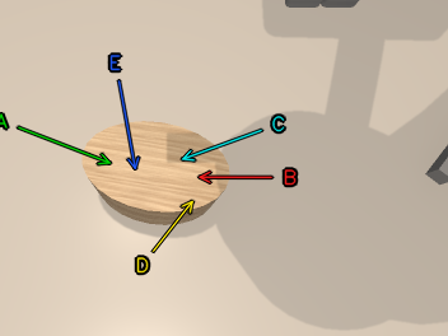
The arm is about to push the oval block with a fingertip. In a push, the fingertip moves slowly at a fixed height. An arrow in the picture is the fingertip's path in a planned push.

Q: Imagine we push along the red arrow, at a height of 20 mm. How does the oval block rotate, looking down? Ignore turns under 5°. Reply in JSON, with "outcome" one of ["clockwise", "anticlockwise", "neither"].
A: {"outcome": "neither"}

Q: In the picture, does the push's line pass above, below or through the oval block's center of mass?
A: Through it

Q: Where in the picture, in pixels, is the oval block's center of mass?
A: [155, 178]

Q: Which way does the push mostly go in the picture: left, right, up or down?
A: left

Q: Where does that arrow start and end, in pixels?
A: From [271, 177] to [199, 177]
